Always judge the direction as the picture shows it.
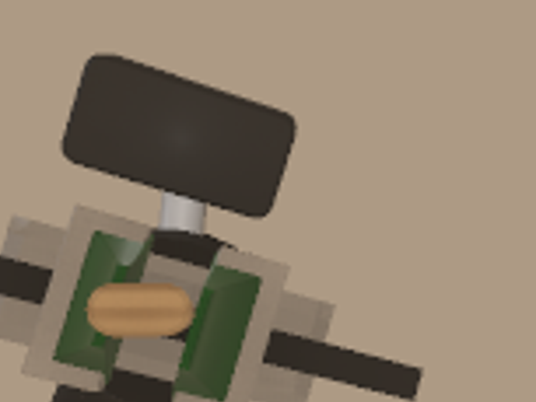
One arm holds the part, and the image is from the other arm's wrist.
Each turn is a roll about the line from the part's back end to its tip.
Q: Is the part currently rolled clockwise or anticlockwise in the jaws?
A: Anticlockwise
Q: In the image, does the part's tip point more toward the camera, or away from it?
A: Toward
